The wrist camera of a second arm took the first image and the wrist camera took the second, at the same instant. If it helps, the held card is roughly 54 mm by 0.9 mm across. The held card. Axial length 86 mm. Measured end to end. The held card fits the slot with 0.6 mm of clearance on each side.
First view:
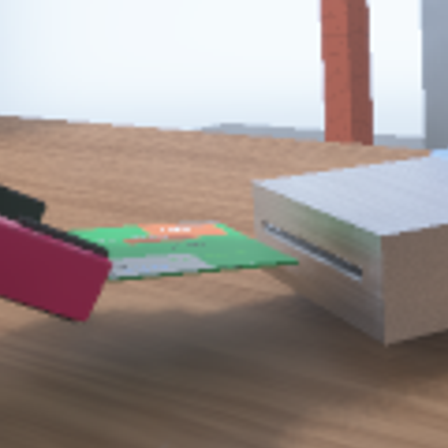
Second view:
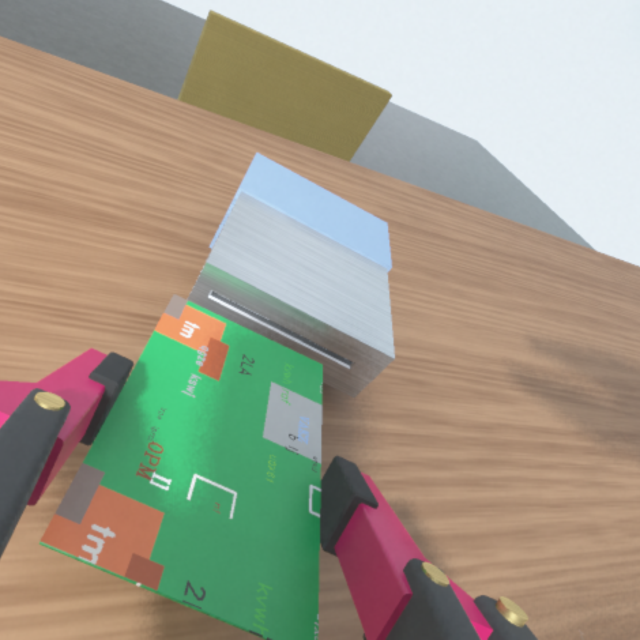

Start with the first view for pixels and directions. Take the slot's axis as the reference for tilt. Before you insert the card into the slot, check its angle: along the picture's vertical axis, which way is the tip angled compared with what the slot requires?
Down
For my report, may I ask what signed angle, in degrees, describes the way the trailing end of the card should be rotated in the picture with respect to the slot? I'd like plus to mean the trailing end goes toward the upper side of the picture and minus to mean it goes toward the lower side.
-5.1°
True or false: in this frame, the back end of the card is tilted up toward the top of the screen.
True
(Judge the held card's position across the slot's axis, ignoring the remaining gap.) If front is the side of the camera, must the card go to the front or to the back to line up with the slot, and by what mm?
To the front, 10.9 mm.
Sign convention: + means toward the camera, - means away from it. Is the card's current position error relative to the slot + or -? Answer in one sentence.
The error is -.
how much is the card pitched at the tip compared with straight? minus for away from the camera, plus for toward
-1.5°
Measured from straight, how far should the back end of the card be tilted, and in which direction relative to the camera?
1.5°, away from the camera
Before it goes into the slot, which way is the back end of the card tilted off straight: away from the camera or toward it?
The back end is tilted 1.5° toward the camera.
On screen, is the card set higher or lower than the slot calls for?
higher
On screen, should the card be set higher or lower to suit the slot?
lower
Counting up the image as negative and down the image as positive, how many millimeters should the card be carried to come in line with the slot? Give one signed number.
+4.3 mm
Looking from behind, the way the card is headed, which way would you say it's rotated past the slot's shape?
Counterclockwise.
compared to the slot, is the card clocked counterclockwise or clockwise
counterclockwise
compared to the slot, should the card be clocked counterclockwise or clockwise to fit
clockwise
